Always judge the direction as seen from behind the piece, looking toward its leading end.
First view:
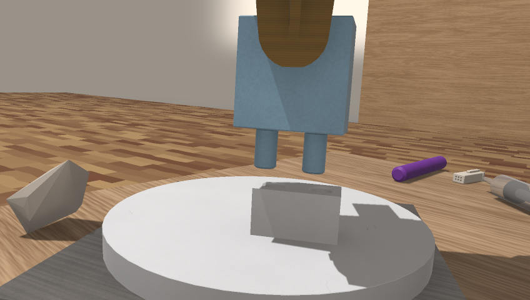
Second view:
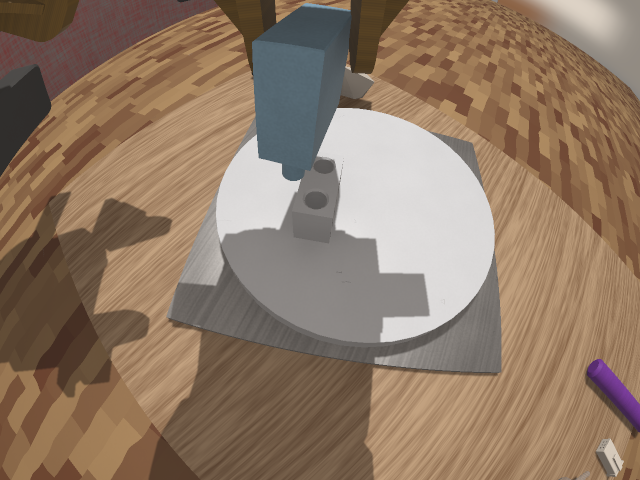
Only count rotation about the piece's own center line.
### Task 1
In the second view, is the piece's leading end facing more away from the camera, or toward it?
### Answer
away

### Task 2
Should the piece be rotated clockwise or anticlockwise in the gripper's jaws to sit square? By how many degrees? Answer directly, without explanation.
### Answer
anticlockwise, 15.4°
